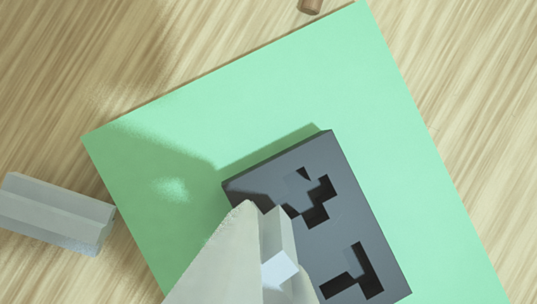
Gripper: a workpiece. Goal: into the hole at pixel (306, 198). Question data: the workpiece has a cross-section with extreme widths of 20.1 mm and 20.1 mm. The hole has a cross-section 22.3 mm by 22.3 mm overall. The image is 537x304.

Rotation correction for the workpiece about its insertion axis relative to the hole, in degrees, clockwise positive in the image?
+10.7
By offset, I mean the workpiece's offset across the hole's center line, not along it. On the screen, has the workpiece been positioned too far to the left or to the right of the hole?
It has been positioned too far to the left.
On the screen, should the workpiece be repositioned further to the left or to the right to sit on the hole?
It should be repositioned further to the right.
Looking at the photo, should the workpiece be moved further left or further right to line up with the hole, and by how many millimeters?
Further right, 17.5 mm
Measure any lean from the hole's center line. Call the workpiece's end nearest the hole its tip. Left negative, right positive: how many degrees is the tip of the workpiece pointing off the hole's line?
5.7°
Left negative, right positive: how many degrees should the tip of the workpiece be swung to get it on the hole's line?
-5.7°
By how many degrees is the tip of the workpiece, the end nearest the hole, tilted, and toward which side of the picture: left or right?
5.7° to the right
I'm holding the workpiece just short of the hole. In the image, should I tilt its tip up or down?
Down
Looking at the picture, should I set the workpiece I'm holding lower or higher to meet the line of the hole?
higher
